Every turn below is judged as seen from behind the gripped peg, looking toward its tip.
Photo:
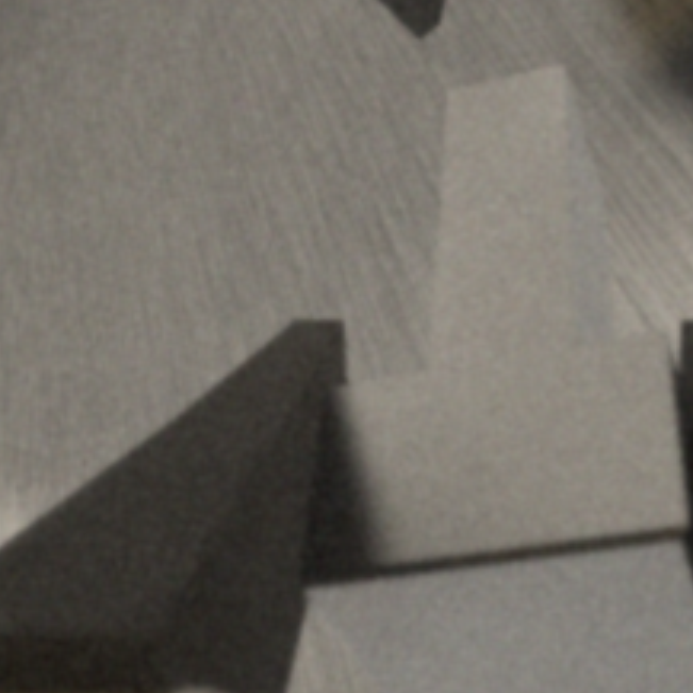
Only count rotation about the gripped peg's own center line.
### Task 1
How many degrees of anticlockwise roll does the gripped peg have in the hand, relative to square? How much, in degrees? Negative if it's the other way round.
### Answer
15
